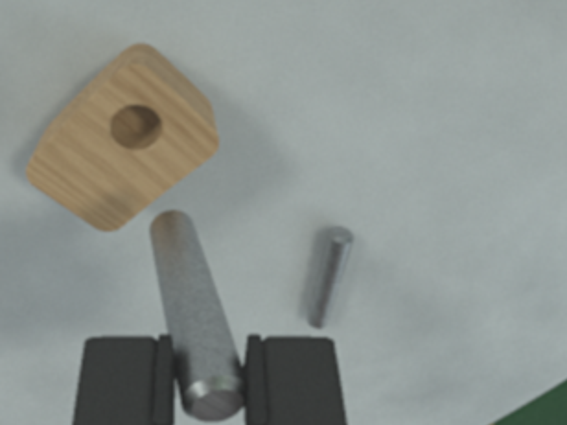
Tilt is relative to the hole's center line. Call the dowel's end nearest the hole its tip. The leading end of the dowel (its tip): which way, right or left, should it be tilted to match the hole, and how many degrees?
Right, 6°
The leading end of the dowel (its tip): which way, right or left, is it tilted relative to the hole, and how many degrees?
Left, 6°
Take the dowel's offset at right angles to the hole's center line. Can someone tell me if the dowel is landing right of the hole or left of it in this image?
It's landing right of it.
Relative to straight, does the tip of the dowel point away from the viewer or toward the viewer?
away
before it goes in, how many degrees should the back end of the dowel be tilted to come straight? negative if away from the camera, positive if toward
-9°
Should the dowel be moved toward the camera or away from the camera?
toward the camera
